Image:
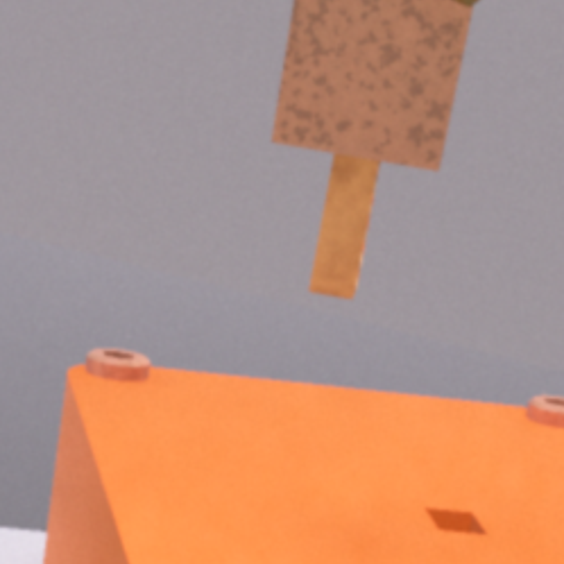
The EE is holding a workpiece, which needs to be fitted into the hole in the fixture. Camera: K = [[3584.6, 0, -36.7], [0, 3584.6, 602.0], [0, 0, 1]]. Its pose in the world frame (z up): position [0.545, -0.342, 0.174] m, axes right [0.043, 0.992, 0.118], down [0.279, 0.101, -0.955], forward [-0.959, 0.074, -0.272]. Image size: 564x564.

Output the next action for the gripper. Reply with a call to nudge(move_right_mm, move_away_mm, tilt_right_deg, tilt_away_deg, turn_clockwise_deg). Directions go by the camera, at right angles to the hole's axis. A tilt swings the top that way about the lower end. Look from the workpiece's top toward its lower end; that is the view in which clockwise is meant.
nudge(14.5, 9.0, -2, -5, -11)
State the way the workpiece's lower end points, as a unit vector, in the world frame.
[0.07, -0.05, -1.00]
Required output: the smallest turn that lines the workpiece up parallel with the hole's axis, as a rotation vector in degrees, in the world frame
[3, 4, 0]
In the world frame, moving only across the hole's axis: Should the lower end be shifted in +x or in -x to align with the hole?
-x
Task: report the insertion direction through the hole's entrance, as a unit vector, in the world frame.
[0.00, 0.00, -1.00]
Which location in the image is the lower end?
[332, 292]
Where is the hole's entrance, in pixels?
[455, 521]
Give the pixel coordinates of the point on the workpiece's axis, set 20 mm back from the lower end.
[373, 72]
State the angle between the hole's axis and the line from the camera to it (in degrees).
77°
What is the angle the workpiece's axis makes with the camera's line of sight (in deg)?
84°
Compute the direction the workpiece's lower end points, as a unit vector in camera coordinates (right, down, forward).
[-0.16, 0.97, 0.20]
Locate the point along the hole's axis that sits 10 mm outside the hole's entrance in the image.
[472, 418]
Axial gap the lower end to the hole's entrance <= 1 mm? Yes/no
no
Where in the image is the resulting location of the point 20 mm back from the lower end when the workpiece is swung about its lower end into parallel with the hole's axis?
[365, 73]
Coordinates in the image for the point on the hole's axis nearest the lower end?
[491, 297]
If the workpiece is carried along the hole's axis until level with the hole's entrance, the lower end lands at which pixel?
[298, 520]
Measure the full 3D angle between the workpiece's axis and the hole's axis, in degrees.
5°
